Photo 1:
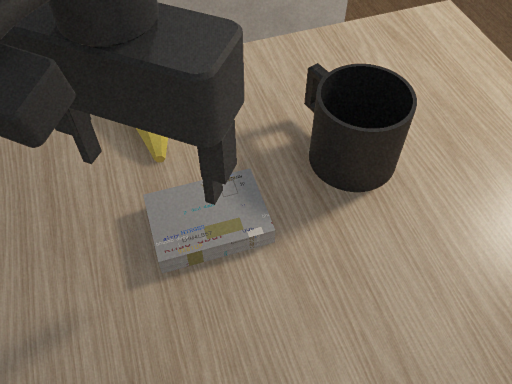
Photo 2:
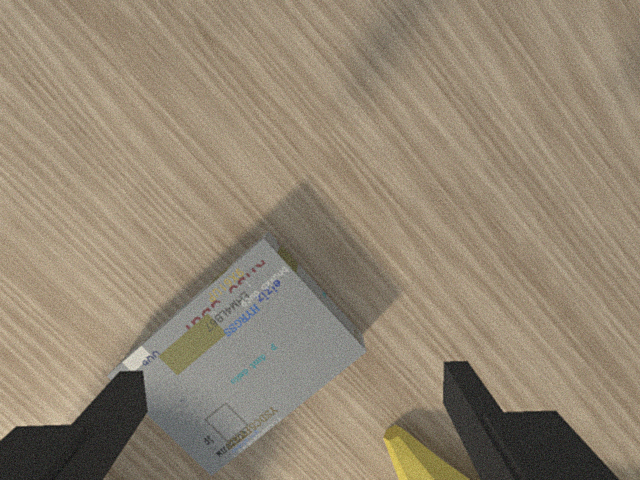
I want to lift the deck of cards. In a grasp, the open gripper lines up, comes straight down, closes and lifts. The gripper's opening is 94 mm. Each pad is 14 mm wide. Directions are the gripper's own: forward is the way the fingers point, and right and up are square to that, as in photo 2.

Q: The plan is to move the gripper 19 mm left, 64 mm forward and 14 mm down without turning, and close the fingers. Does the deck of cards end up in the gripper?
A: No.

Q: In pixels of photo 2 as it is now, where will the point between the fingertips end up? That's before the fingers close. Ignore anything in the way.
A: (261, 342)

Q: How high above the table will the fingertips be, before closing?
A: 13 mm

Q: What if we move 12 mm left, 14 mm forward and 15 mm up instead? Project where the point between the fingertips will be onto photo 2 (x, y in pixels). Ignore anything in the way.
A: (260, 324)

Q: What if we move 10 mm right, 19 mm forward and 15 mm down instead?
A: (325, 394)
